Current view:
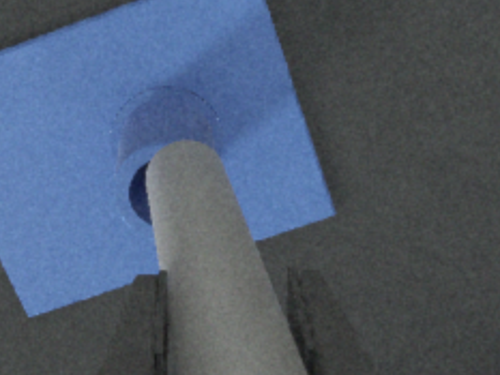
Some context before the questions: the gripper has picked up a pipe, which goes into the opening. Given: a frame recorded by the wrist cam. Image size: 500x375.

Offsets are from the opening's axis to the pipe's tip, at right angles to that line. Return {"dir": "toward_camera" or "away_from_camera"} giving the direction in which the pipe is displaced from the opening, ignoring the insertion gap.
{"dir": "toward_camera"}
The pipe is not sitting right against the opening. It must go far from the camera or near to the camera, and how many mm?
Far from the camera, by 6 mm.
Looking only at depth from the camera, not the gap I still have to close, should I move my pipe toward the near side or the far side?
Toward the far side.
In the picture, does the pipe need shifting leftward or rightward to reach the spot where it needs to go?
It needs shifting leftward.
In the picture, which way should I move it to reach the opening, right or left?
left
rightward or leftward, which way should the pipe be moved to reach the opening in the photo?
leftward
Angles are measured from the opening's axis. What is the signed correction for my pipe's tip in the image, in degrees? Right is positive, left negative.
4.5°
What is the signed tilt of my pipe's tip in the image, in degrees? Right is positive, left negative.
-4.5°
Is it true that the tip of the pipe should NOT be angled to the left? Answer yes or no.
yes
